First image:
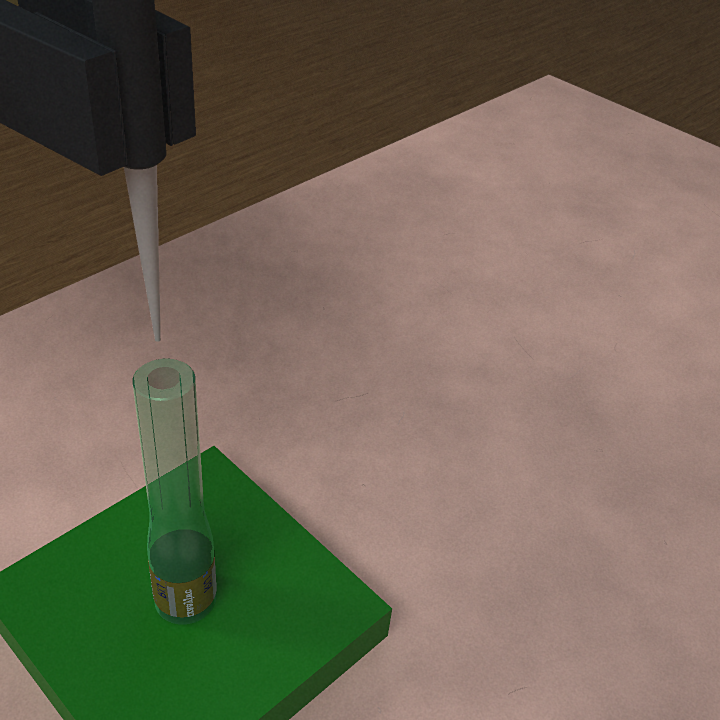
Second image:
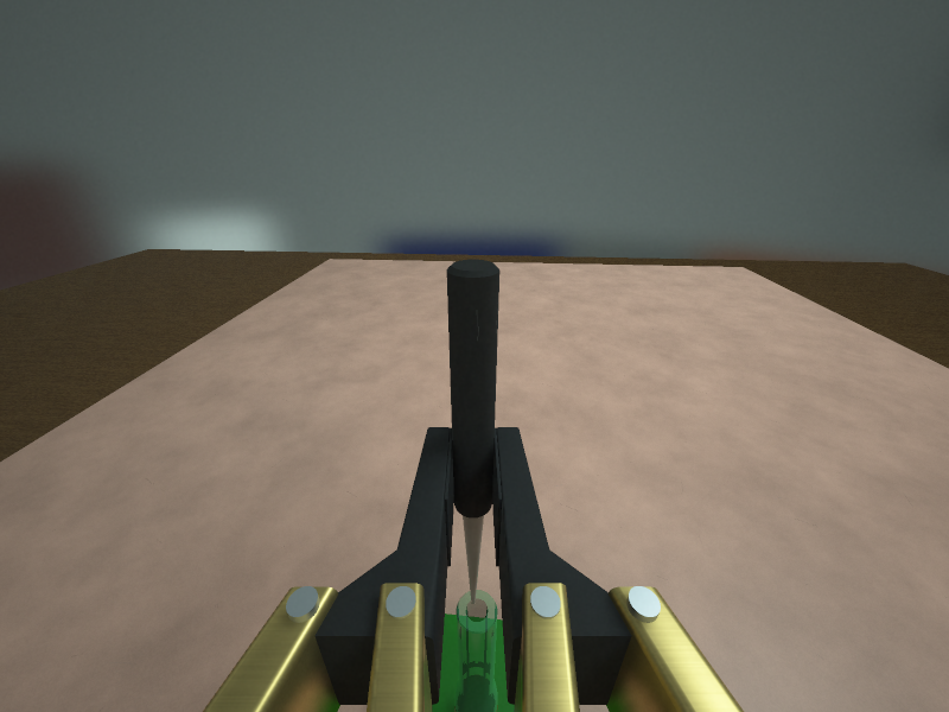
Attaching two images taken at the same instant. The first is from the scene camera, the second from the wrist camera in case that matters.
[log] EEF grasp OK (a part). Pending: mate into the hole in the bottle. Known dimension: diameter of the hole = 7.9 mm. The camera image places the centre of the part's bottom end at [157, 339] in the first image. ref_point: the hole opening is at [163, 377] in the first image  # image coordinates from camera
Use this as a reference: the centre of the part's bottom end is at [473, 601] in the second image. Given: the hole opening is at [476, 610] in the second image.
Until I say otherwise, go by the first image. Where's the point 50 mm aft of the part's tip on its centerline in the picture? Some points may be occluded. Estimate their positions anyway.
[138, 146]
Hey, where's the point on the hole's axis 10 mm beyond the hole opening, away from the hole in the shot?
[160, 346]
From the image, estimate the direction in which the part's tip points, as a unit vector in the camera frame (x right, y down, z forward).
[-0.07, 0.75, 0.66]
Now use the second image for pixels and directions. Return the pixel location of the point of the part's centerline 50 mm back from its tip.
[473, 497]
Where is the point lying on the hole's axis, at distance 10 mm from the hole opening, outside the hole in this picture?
[477, 593]
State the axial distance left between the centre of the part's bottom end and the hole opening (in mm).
9.6 mm
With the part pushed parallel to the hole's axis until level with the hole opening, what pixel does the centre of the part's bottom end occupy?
[473, 617]
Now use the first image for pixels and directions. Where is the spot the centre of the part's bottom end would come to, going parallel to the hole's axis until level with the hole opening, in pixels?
[160, 370]
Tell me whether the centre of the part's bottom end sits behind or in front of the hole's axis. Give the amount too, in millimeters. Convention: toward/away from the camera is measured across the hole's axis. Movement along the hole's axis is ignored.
Behind, 2.8 mm
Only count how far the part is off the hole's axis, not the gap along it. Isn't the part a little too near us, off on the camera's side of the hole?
No
